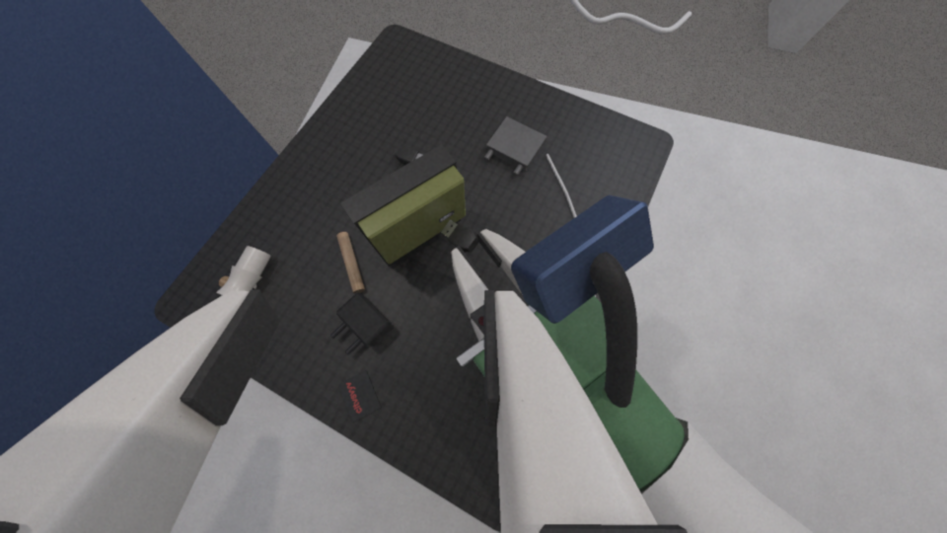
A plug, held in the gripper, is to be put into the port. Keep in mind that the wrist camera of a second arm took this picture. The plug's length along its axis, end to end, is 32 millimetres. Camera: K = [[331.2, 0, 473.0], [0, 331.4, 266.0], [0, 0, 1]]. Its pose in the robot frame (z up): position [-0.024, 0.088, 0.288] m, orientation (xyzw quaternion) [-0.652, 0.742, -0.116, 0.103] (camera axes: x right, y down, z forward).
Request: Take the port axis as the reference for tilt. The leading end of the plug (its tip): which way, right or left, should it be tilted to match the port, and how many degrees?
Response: Right, 14°
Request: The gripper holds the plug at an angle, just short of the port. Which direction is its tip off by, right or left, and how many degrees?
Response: Left, 14 degrees
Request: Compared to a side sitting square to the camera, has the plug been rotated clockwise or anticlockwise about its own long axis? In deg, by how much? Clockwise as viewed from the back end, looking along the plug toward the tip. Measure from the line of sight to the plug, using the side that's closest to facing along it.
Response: Can't tell exactly from this view: probably between 27° clockwise and 3° anticlockwise. A closer look or another angle would help.
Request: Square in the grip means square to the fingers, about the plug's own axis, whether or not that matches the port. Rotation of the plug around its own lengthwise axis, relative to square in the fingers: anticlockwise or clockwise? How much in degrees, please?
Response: Hard to tell from this view: probably between 4° anticlockwise and 34° anticlockwise. I'd look again from closer, or from another side.
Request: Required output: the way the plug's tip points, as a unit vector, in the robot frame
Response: [0.71, 0.55, -0.43]
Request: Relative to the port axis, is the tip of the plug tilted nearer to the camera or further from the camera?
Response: further
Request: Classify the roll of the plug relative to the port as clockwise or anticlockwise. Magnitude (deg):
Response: Can't tell exactly from this view: probably between 3° anticlockwise and 33° anticlockwise. A closer look or another angle would help.
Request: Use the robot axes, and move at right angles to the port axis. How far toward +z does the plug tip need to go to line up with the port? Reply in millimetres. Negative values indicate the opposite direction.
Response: 2
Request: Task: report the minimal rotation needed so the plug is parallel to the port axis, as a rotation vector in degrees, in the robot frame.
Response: [12, -23, -9]
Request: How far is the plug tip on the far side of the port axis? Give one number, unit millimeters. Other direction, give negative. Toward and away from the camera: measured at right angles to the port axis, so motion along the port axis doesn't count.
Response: 1
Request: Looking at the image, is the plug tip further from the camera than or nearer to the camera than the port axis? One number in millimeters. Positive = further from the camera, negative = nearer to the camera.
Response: 1
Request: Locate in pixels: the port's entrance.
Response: [446, 216]
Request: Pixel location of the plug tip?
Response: [446, 227]
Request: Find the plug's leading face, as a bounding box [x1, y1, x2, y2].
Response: [440, 219, 453, 234]
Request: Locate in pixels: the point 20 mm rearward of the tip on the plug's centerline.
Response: [463, 237]
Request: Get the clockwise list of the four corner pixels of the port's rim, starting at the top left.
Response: [439, 219], [453, 210], [453, 213], [440, 222]
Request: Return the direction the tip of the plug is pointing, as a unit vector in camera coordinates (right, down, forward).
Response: [-0.64, -0.47, 0.60]
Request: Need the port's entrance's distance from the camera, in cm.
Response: 26.1 cm
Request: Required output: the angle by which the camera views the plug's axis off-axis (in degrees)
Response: 45
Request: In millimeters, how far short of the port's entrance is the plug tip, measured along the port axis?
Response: 7 mm
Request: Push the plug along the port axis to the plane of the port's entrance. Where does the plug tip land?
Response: [442, 220]
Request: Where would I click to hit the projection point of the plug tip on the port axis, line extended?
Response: [451, 222]
